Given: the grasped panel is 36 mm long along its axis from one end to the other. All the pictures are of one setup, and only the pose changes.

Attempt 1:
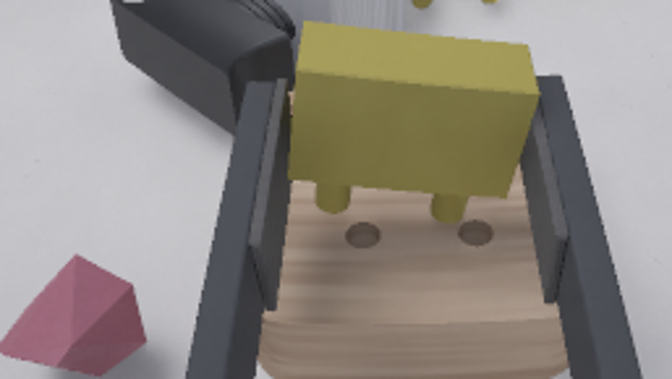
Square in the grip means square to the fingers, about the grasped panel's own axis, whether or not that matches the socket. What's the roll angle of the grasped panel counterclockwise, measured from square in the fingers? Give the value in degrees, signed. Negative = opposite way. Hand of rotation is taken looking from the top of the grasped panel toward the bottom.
0
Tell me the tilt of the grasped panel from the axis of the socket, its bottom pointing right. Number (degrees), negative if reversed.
-8
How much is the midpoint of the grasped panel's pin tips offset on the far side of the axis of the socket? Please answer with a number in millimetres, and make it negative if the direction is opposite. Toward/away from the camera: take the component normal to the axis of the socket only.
1.3
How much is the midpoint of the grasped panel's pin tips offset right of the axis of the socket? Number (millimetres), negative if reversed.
-5.5
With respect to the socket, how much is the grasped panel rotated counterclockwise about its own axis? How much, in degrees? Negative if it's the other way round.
0
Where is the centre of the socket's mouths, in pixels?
(419,234)
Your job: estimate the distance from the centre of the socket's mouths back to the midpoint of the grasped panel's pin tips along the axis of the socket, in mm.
6.2 mm

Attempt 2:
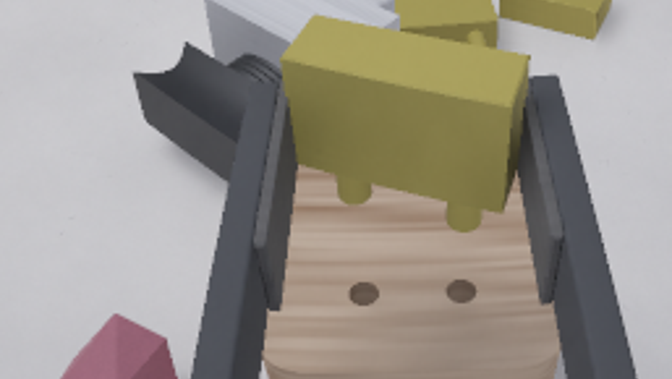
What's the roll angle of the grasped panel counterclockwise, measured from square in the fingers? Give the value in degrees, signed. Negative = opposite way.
-20
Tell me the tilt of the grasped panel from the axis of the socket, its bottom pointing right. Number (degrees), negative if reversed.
0
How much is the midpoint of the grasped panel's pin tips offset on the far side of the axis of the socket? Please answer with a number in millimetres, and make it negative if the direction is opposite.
-5.3
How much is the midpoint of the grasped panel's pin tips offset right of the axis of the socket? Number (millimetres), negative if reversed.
-0.4
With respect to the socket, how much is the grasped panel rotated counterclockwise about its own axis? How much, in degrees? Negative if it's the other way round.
-20
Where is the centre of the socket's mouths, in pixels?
(412,293)
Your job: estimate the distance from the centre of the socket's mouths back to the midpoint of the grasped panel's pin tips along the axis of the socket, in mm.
34.4 mm

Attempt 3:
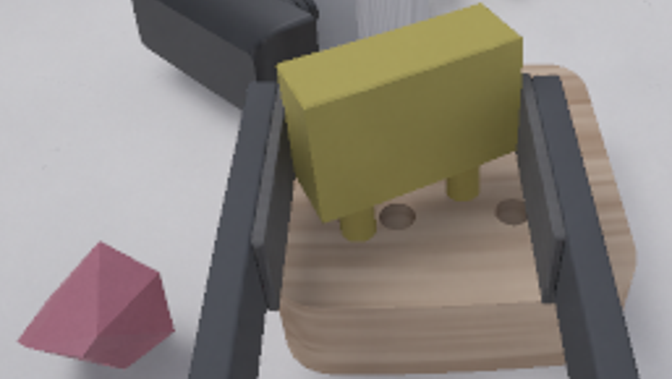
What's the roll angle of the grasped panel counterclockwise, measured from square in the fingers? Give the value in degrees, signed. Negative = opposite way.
25
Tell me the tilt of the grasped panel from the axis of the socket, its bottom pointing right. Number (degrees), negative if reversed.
2
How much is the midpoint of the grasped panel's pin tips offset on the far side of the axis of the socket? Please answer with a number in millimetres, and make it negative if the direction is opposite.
0.3
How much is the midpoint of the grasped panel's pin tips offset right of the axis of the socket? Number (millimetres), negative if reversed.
-7.9
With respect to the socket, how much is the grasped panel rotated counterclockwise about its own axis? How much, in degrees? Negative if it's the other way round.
25
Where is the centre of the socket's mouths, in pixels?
(455,214)
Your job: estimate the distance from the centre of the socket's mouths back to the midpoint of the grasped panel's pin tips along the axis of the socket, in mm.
0.4 mm

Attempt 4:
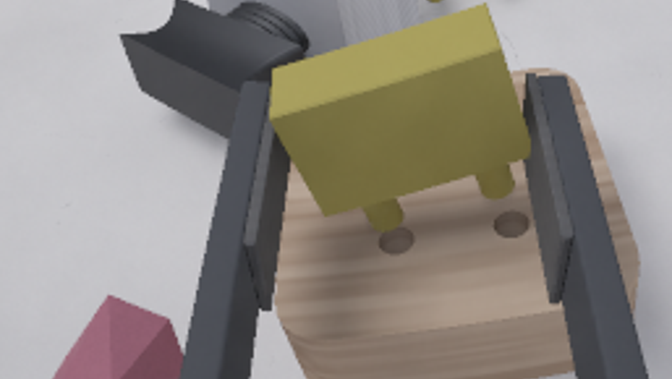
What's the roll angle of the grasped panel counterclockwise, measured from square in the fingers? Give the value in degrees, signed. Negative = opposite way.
5
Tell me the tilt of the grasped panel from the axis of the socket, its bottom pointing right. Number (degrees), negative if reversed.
10
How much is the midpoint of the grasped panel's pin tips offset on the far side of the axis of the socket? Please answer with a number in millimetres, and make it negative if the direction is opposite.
4.3
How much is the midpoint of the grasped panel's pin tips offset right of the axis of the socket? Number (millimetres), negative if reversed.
-1.2
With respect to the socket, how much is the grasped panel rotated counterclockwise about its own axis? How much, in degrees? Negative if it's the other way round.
2
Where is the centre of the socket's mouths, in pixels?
(454,233)
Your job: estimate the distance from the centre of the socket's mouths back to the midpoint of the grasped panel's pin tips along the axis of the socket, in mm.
3.4 mm

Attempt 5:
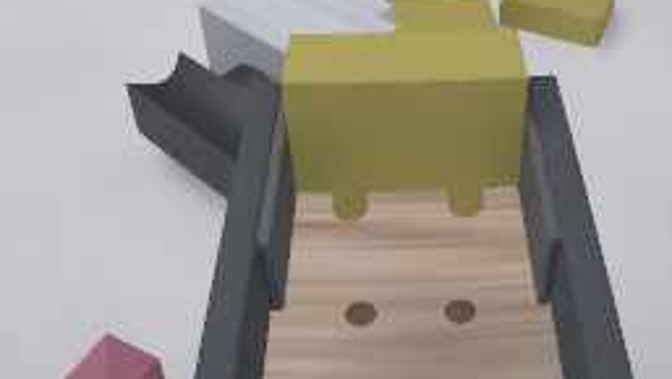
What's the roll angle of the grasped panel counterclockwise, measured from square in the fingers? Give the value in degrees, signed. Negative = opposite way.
0
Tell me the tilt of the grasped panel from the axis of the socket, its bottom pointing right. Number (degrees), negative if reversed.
0
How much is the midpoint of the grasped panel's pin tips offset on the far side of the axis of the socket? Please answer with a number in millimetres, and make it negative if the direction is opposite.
0.0
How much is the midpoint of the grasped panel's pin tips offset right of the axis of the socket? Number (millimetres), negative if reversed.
0.0
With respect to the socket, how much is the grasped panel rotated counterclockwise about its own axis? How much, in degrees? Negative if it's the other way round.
0
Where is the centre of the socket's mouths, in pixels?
(410,313)
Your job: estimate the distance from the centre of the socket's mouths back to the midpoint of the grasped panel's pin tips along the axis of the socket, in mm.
34.3 mm

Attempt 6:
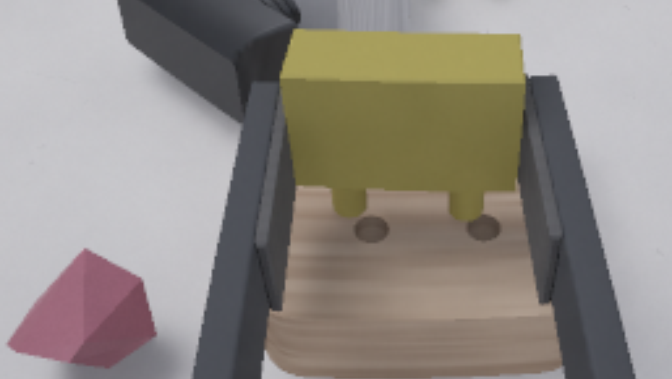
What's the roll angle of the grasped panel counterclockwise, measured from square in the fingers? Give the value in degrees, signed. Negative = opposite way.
-4
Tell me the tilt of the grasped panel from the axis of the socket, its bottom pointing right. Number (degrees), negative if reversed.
2
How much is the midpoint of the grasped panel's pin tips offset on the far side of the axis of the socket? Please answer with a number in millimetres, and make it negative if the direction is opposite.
-0.3
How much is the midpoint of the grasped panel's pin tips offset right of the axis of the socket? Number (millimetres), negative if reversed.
-3.8
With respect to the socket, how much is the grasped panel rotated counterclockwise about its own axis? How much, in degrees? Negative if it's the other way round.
-4
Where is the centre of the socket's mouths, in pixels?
(427,229)
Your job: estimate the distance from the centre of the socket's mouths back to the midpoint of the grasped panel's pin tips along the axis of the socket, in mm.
6.1 mm

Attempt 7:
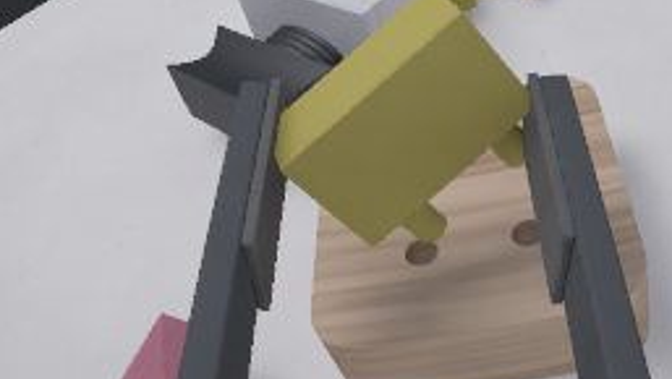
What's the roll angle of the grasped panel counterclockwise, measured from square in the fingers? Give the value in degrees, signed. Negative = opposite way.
23
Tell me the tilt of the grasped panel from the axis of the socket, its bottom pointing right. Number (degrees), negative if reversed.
22
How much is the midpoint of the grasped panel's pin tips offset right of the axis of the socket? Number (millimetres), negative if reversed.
3.2
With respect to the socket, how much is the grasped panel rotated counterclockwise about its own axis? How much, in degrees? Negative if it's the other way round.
22
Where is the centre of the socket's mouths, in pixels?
(474,243)
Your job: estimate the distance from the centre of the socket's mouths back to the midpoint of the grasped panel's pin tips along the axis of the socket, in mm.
14.7 mm

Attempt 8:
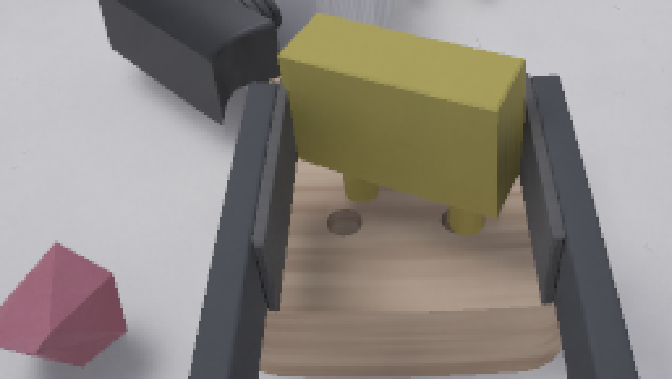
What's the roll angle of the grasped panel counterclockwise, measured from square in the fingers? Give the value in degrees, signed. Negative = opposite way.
-26
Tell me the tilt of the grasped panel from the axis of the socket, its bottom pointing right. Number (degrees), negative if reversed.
3
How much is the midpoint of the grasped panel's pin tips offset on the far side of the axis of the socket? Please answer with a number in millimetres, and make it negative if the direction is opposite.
1.4
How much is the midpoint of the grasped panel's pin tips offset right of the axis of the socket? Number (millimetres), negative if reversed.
2.2
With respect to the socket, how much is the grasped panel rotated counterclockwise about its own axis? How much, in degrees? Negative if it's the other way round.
-26
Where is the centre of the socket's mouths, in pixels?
(401,221)
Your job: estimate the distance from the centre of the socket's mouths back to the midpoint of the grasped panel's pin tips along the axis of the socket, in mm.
2.2 mm
